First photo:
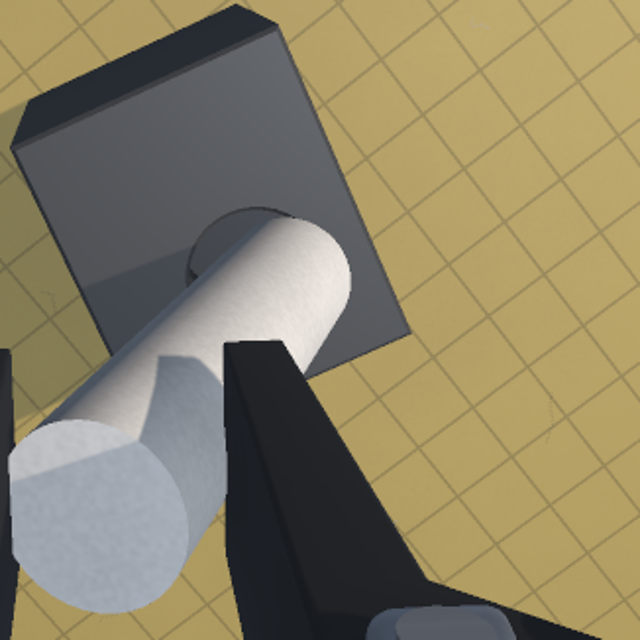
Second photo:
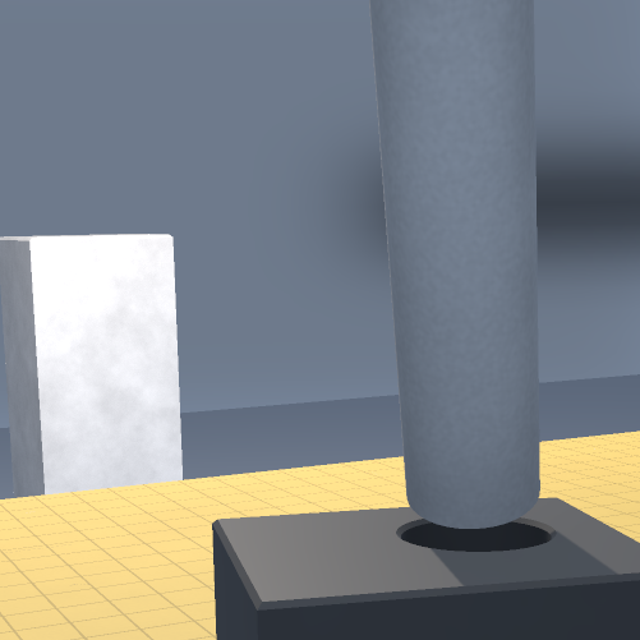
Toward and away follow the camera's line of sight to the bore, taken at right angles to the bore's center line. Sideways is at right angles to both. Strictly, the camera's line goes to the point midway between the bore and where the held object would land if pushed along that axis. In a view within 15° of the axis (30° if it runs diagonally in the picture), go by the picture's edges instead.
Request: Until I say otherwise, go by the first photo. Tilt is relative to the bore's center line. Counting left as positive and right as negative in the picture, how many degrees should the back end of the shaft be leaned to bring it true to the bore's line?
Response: -19.1°
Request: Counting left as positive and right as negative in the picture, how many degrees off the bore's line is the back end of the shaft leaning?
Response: 19.1°
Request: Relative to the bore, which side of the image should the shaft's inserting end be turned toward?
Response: Left
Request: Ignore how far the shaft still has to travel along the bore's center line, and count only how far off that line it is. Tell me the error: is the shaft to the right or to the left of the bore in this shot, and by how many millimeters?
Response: To the right, 4.0 millimeters
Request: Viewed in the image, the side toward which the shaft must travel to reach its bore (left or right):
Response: Left
